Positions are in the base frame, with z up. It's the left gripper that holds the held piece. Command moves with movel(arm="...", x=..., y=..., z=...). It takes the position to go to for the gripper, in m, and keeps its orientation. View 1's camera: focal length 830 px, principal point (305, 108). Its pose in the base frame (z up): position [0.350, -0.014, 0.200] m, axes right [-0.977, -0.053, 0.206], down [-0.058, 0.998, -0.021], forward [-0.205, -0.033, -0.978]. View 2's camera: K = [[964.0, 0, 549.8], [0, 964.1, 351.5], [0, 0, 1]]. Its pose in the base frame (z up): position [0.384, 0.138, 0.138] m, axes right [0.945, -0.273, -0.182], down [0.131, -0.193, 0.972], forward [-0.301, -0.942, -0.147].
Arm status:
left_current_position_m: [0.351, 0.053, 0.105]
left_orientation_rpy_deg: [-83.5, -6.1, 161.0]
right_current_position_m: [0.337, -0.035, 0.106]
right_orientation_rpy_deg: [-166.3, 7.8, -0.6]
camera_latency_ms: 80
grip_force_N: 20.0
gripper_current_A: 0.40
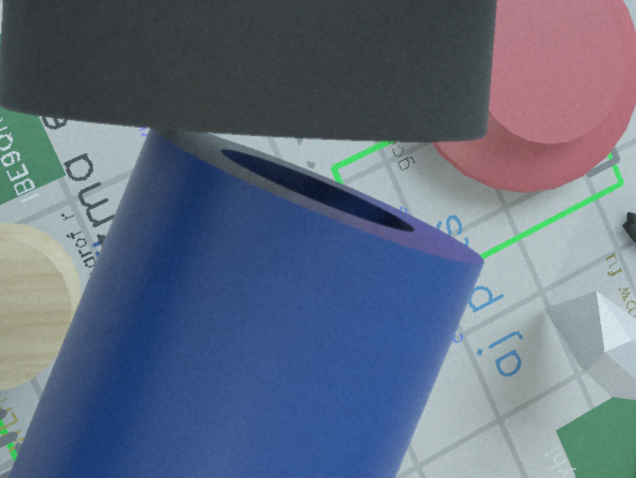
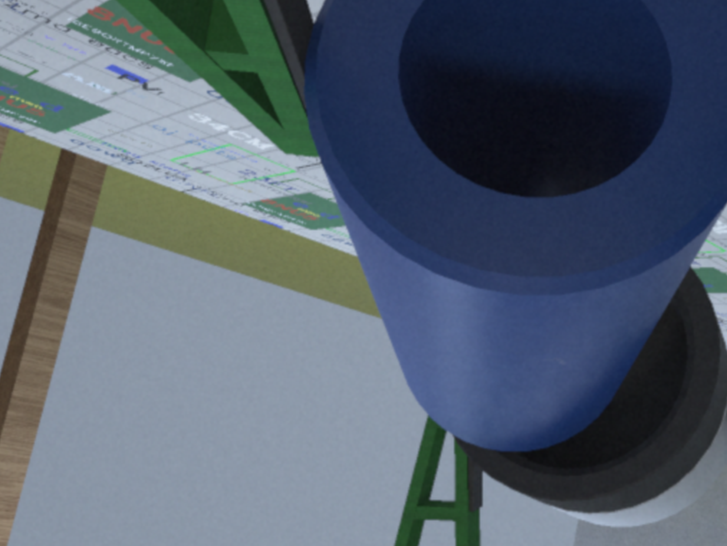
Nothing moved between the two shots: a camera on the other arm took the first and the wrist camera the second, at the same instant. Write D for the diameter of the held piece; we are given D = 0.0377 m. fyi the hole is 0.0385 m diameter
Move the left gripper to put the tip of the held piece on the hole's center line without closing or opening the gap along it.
movel(arm="left", x=0.359, y=0.053, z=0.105)

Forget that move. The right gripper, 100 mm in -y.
movel(arm="right", x=0.337, y=-0.135, z=0.106)
